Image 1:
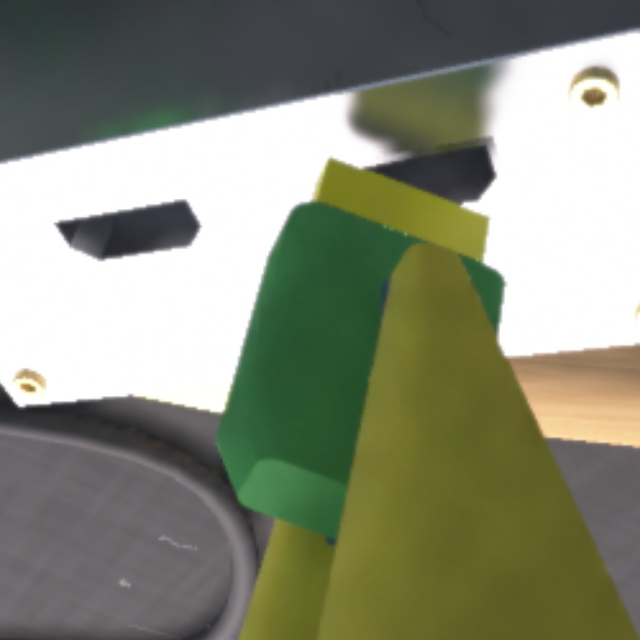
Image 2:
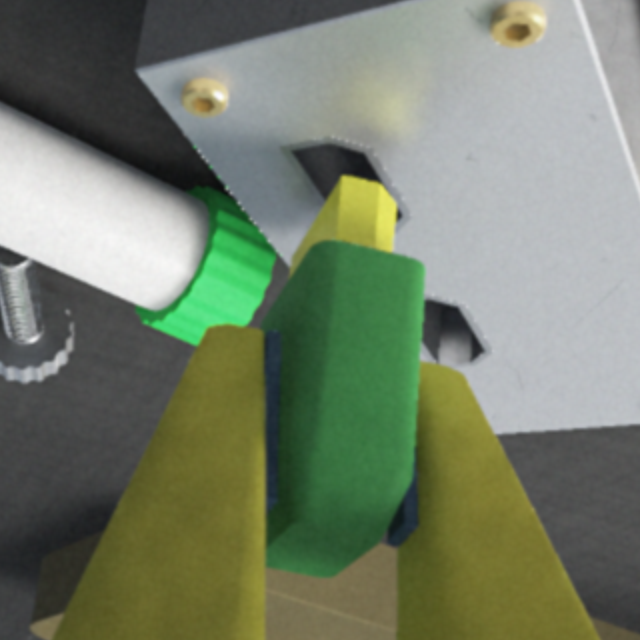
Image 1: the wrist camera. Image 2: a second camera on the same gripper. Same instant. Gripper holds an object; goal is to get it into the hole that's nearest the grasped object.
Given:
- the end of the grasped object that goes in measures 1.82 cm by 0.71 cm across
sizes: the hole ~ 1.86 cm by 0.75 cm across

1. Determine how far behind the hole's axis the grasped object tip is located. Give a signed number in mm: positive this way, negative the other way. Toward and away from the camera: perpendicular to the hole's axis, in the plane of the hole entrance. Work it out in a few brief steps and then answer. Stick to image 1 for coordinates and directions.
Image 1: tip at (397, 206), hole at (410, 185)
Image 2: tip at (345, 223), hole at (352, 190)
Let g be the gap along the axis, d the offset away from image 1's camera, and s the offset to the right in image 1
s ≈ -0.9 mm
In image 1 it looks 2.4 mm out along the axis: 0.69 g + 0.73 d = 2.4
In image 2 it looks -0.5 mm across the axis (right is positive): 1.0 d + 0.05 s = -0.5
Solving: g = 4.0 mm, d = -0.5 mm
Answer: -0.5
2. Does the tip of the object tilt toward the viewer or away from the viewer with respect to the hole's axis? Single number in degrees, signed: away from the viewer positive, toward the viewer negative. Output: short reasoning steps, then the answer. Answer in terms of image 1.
Tip at (397, 206)
30 mm back along its center line: (350, 429)
If it were straight, that would be at (351, 429)
The difference has a component of 0.1 px toward the viewer
At about 6.34 px/mm, that's 0.1 / 6.34 = 0.0 mm
Its back end leans asin(0.0 / 30) = 0° that way
Answer: 0
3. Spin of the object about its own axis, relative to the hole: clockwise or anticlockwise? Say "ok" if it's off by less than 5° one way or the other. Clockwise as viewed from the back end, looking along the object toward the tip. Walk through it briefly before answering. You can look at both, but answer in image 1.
Across its tip, its midline runs from (317, 176) to (477, 236)
Matched to the hole, that would run from (318, 219) to (482, 193)
So it's rolled about 40° clockwise
Answer: clockwise
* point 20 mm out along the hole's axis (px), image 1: (382, 323)
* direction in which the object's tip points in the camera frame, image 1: [0.25, -0.77, 0.59]
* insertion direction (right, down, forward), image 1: [0.25, -0.77, 0.59]
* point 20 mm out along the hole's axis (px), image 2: (338, 345)
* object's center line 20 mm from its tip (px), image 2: (330, 381)
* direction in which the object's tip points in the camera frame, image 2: [0.15, -0.91, 0.40]
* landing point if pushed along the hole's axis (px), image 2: (348, 194)
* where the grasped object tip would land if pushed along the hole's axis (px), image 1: (402, 181)
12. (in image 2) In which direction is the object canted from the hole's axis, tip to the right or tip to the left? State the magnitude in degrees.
0°
